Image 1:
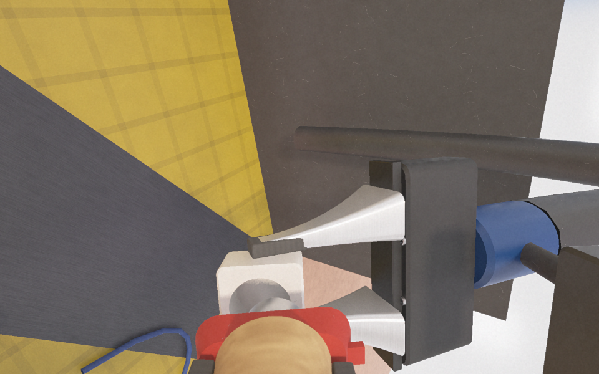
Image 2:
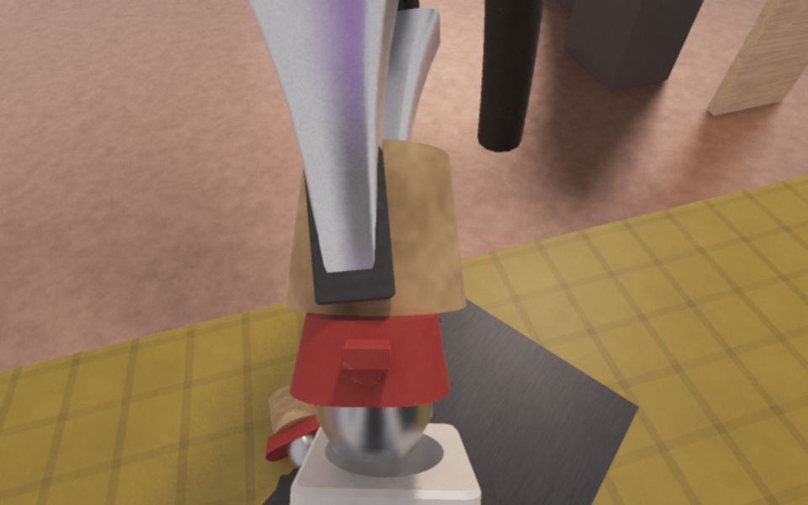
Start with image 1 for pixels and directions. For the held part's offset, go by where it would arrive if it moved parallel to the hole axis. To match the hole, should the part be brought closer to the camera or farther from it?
Closer
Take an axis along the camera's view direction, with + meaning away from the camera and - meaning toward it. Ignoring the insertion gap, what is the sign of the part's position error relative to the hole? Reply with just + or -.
+
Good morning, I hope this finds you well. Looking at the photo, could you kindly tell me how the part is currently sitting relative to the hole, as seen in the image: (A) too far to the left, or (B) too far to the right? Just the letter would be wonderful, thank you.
B
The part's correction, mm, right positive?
-7.2 mm
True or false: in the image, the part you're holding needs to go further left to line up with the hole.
True
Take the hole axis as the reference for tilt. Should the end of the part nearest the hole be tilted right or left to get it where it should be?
right
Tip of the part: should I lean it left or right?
Right.
